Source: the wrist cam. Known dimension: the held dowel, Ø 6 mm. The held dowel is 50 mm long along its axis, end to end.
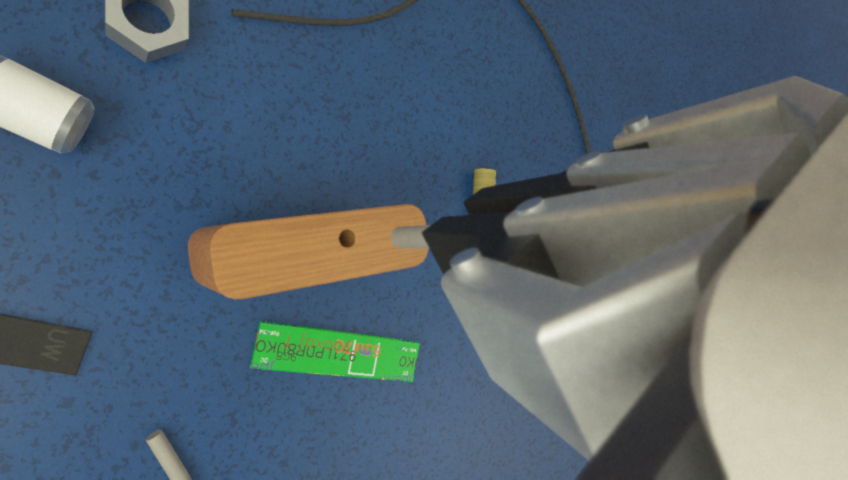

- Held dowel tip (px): [400, 237]
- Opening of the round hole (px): [347, 238]
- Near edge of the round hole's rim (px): [339, 238]
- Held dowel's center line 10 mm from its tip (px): [419, 237]
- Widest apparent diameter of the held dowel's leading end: 22 px
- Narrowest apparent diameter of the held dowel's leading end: 19 px
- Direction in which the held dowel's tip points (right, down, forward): [-0.53, 0.00, 0.85]
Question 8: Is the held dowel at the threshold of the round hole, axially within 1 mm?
No
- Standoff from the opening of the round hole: 43.2 mm
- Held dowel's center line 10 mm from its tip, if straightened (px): [419, 237]
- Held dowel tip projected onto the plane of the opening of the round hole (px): [339, 237]
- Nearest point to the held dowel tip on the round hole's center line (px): [410, 238]
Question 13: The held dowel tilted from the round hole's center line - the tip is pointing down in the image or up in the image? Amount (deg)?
0°
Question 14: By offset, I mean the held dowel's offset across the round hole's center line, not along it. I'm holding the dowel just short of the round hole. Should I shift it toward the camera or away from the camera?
I should shift it away from the camera.
